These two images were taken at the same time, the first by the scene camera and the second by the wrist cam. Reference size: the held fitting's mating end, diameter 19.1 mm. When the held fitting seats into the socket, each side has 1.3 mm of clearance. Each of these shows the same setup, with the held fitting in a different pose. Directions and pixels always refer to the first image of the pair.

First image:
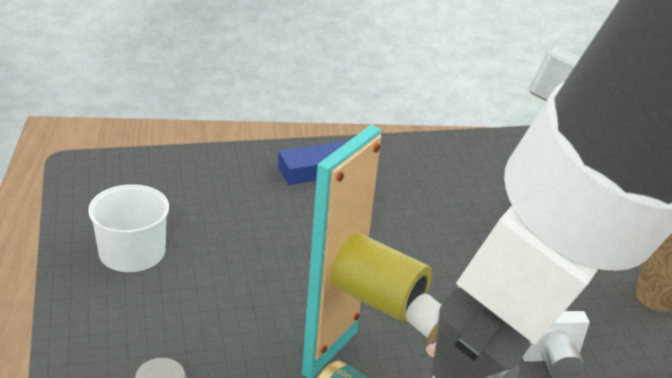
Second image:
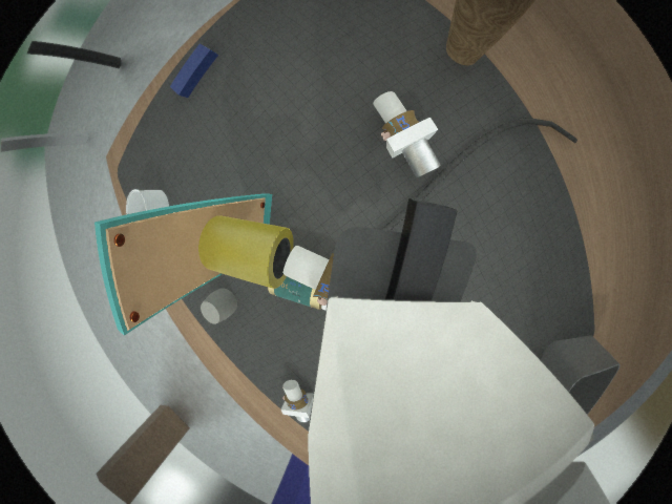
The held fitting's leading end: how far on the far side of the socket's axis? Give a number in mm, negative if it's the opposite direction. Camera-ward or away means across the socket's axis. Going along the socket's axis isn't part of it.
3
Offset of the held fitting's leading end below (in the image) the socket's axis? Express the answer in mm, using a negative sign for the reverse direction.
6
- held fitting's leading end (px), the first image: (417, 306)
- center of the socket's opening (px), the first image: (416, 294)
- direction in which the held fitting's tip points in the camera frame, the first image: [-0.65, -0.52, 0.54]

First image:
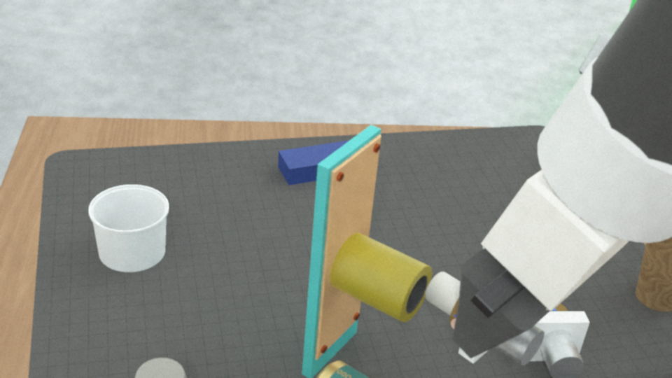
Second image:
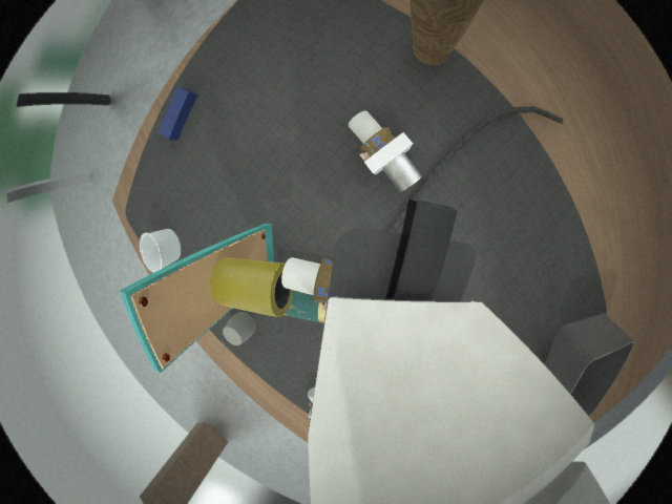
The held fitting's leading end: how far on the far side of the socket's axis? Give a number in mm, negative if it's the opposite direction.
10
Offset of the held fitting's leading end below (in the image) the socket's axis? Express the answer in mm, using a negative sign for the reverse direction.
-9
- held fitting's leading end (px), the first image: (435, 285)
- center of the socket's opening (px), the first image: (416, 294)
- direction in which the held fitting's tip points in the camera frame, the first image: [-0.73, -0.45, 0.51]

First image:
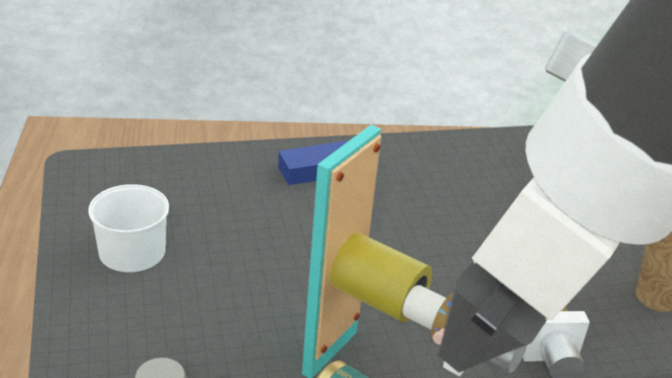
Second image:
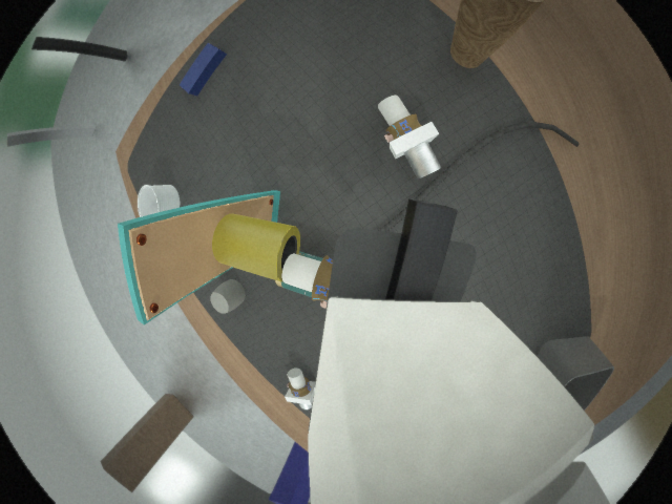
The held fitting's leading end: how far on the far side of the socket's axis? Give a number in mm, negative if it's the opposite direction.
-7
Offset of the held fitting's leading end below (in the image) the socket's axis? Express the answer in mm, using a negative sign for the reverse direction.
4
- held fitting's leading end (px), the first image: (411, 300)
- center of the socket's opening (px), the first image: (416, 294)
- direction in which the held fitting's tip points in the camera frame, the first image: [-0.81, -0.36, 0.47]
